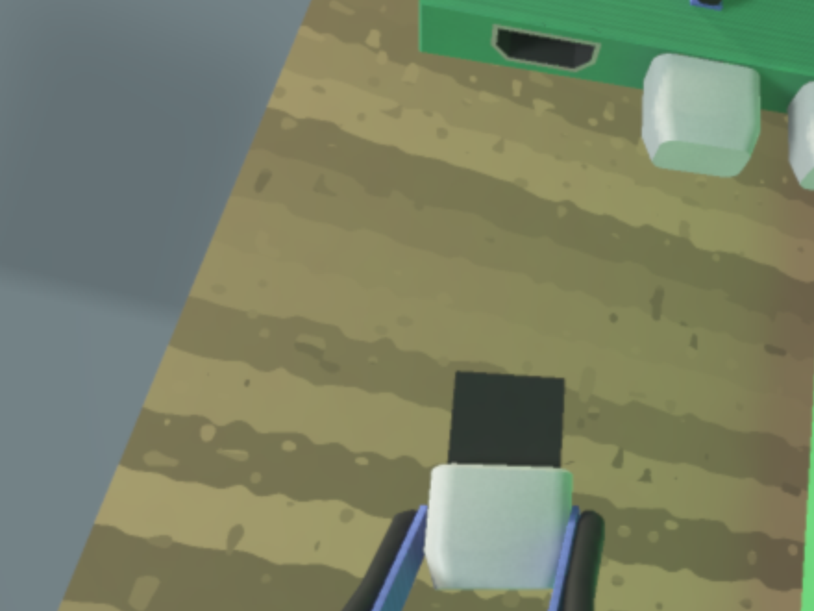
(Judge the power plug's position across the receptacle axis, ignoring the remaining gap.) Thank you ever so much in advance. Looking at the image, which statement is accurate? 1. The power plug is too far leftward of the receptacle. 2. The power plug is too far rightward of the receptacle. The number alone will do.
1
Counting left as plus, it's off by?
2.0 mm
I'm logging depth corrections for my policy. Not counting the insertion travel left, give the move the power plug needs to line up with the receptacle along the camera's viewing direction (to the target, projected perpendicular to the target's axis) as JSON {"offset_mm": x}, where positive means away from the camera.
{"offset_mm": -1.7}
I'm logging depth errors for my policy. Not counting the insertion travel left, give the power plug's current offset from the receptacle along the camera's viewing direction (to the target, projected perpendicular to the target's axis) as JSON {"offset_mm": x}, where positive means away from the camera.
{"offset_mm": 1.7}
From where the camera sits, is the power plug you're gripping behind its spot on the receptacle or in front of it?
Behind
